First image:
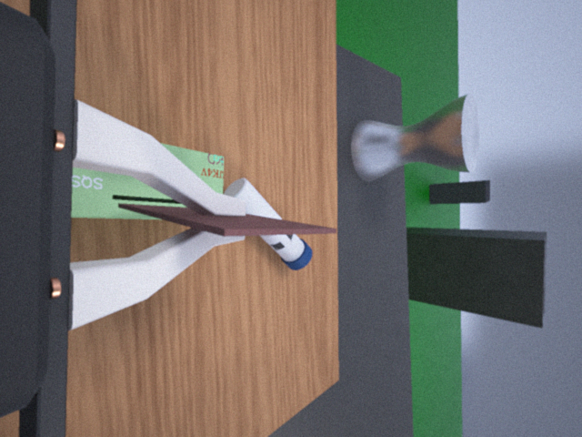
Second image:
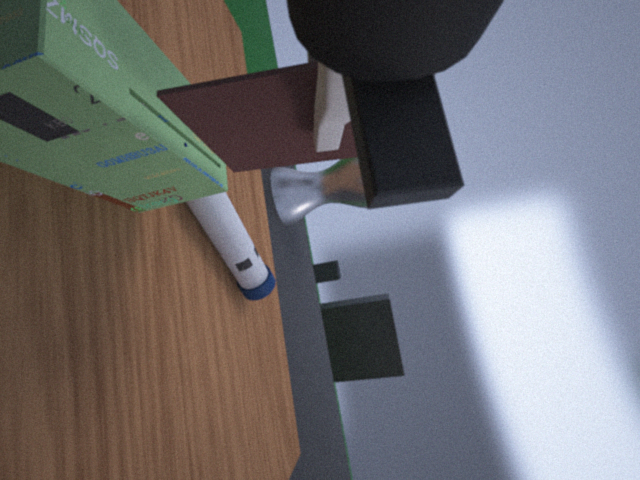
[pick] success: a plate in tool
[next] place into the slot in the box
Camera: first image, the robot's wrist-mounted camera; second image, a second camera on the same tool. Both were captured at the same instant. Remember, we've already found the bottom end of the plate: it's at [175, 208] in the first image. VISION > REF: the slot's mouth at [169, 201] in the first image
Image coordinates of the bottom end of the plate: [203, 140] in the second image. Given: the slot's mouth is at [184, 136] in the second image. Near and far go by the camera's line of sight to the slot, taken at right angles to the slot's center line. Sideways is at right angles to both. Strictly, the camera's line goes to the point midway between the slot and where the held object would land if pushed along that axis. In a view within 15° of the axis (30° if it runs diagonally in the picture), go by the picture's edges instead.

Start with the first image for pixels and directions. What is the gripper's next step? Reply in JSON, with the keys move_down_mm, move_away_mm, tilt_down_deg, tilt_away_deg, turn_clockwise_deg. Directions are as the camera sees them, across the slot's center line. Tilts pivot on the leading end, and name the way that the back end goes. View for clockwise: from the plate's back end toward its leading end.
{"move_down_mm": -4.6, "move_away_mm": 0.6, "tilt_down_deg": -6, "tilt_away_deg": -2, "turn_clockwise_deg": 0}
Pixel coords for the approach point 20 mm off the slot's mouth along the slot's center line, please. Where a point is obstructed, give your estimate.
[184, 200]
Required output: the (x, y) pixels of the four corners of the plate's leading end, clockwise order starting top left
[119, 203], [218, 209], [218, 212], [118, 207]
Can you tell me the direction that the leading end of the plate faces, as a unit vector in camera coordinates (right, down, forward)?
[-0.73, -0.13, 0.67]
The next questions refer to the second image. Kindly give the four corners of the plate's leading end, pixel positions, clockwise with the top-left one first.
[157, 91], [233, 168], [233, 172], [156, 97]
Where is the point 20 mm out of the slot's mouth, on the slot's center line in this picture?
[225, 125]
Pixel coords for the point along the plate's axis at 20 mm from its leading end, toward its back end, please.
[246, 134]
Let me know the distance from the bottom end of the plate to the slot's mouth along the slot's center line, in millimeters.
9
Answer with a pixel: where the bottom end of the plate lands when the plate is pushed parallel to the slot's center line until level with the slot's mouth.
[185, 145]
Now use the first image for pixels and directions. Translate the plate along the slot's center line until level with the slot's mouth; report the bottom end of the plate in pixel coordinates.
[169, 208]
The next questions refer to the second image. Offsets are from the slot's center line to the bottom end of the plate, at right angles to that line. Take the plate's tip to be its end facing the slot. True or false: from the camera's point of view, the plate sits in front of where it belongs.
True
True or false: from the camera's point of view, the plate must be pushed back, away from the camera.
True
